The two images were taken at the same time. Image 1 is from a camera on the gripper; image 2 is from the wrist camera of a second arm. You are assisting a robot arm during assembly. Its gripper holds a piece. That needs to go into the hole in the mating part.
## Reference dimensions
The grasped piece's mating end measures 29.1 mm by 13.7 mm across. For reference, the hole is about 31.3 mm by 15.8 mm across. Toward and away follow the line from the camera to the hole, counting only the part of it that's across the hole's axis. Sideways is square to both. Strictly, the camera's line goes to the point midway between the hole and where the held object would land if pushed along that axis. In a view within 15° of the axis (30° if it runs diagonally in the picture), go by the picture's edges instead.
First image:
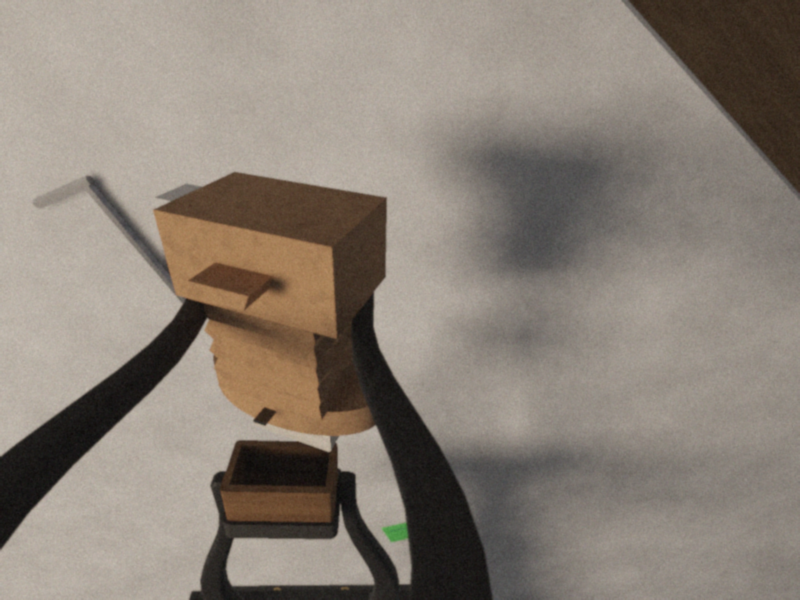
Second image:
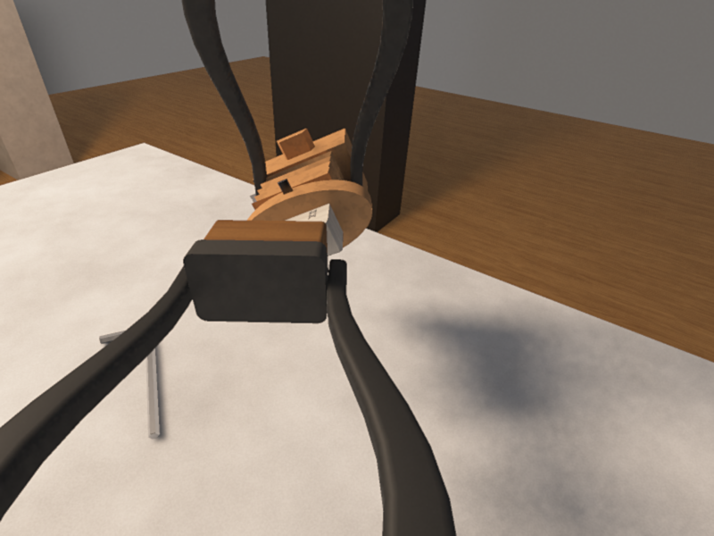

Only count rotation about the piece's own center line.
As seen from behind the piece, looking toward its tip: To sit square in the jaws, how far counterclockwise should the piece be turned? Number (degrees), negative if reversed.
22

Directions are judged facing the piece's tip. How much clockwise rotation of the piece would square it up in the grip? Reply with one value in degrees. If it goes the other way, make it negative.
22

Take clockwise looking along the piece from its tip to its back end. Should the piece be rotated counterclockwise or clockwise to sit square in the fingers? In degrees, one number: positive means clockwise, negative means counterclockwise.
22
